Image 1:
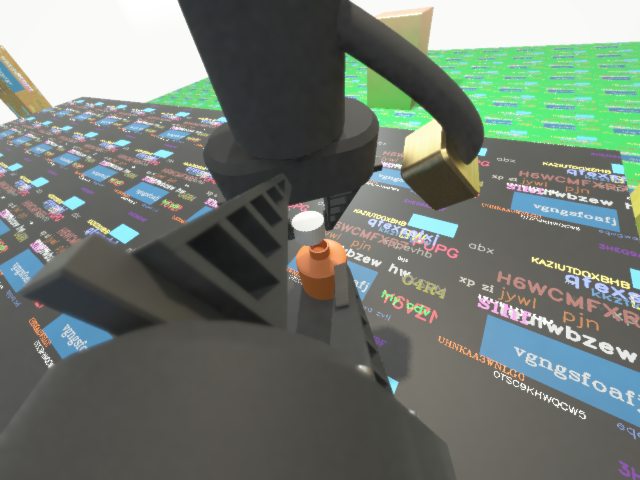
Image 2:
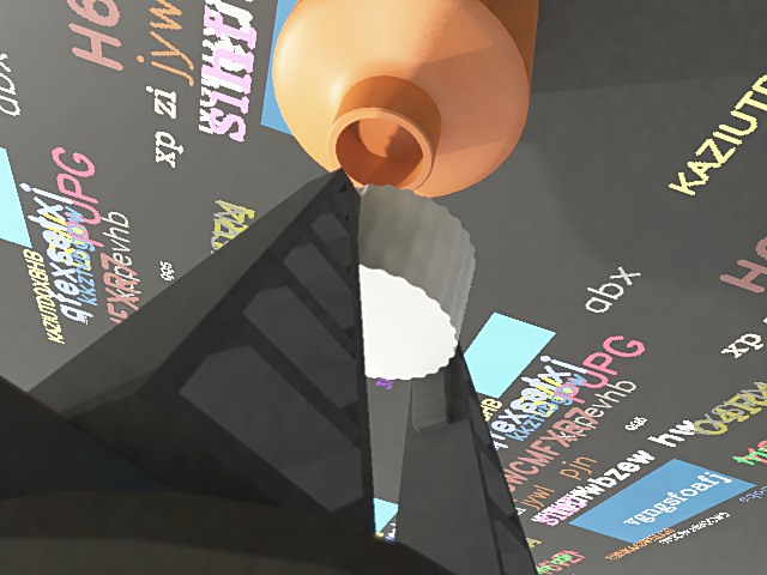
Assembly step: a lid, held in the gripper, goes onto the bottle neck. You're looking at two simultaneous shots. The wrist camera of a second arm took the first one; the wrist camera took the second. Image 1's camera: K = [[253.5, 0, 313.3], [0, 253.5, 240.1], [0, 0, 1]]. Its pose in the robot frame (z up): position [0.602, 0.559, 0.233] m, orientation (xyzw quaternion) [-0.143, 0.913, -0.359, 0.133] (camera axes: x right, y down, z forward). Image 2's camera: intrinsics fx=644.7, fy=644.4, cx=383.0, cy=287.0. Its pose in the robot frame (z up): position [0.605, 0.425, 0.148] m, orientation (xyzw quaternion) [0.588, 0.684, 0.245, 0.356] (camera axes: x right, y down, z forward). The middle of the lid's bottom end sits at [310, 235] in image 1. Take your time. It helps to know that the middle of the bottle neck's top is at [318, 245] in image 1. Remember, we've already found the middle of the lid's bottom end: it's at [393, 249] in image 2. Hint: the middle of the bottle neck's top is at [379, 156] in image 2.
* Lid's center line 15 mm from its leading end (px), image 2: [369, 317]

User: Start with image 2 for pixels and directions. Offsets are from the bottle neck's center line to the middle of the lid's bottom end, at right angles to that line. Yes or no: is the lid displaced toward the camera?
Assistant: No

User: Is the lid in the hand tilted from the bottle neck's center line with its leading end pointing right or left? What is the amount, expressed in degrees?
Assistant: Right, 3 degrees

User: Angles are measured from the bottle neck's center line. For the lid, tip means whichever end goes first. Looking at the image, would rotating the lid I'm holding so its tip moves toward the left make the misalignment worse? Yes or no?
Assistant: No
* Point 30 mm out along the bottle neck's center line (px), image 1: [314, 222]
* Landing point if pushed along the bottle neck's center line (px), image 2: [412, 174]
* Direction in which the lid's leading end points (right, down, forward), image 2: [0.25, -0.74, 0.62]
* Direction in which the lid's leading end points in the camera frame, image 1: [0.12, 0.73, 0.67]
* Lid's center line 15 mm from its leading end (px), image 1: [307, 222]
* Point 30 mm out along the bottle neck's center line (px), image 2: [339, 277]
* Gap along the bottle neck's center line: 19 mm
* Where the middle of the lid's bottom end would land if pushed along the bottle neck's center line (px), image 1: [313, 249]

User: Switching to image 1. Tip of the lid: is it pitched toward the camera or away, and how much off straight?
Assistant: Toward, 3°
